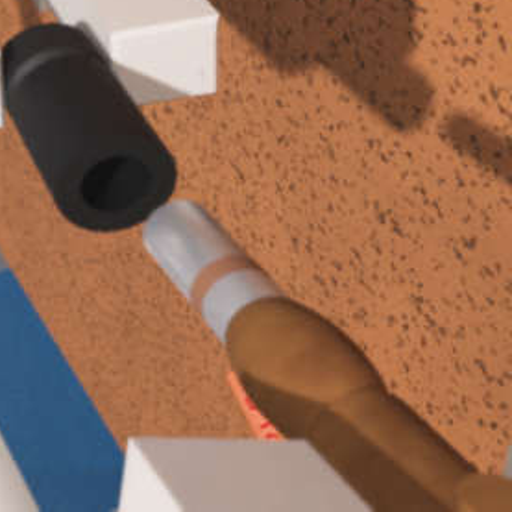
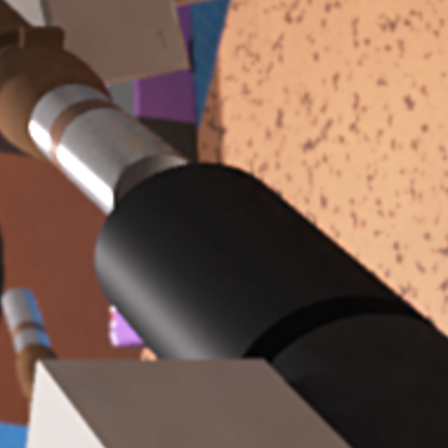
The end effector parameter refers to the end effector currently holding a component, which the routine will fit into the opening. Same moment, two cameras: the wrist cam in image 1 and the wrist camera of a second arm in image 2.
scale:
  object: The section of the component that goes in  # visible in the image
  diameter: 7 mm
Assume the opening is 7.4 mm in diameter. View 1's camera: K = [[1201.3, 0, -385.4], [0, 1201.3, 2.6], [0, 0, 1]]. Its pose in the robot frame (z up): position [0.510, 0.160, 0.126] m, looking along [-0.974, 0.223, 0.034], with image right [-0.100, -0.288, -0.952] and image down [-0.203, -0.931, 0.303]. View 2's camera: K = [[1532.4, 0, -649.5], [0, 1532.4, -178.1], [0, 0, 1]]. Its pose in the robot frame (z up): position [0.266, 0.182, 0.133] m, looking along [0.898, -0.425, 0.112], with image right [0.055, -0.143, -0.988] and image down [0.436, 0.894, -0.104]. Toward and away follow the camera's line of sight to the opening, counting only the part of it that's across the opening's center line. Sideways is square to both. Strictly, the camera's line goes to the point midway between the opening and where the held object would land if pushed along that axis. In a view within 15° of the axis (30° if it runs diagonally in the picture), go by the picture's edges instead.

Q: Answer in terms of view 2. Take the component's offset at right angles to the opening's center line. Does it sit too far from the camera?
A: Yes.
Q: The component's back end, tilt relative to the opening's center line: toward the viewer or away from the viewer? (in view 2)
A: away
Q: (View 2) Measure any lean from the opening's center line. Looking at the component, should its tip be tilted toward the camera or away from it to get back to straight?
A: away
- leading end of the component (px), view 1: x=176, y=228
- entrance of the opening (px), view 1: x=115, y=184
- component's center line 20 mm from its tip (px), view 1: x=287, y=355
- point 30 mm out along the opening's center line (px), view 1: x=243, y=394
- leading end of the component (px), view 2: x=158, y=197
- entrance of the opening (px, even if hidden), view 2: x=192, y=250
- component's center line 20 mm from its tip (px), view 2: x=57, y=110
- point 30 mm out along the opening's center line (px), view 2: x=14, y=73
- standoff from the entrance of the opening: 9.6 mm
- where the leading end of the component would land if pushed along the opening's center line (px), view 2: x=228, y=264
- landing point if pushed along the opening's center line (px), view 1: x=139, y=172
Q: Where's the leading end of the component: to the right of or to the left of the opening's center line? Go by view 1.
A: right
